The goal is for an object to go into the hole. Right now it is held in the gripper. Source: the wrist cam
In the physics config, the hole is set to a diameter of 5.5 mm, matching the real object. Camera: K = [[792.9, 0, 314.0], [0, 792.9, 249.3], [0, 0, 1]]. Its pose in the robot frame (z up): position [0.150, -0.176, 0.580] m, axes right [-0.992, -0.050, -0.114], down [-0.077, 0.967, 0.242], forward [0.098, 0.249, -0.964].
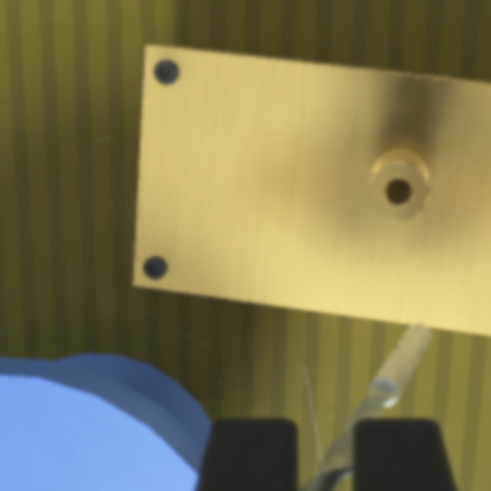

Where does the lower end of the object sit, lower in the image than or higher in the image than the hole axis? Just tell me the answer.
Lower
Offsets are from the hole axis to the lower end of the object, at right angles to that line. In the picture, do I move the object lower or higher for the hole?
Move it higher in the picture.
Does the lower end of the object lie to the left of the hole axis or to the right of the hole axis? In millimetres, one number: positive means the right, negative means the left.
4.7
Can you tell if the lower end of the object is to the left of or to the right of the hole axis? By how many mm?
4.7 mm right
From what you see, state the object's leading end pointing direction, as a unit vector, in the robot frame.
[-0.20, 0.02, -0.98]
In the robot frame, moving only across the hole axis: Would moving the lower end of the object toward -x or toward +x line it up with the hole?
+x
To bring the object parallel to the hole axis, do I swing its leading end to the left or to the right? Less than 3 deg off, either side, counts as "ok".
Left
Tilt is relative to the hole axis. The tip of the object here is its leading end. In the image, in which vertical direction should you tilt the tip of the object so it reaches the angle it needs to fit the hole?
Up
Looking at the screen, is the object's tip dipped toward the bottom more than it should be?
Yes
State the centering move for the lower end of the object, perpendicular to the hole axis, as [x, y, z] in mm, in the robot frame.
[6.0, -25.3, 0.0]
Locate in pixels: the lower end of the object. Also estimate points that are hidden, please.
[419, 334]
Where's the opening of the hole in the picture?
[398, 192]
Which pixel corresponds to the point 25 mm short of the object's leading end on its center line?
[390, 381]
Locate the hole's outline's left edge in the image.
[384, 191]
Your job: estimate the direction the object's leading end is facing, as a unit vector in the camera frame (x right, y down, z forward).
[0.31, -0.21, 0.93]
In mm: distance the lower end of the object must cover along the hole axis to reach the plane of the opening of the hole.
Can't tell exactly when looking along the axis: probably 1 to 18 mm. A look from the side would settle it.
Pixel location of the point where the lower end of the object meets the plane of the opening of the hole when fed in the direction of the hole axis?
[418, 314]
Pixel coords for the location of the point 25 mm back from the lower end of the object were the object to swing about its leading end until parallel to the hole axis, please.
[421, 387]
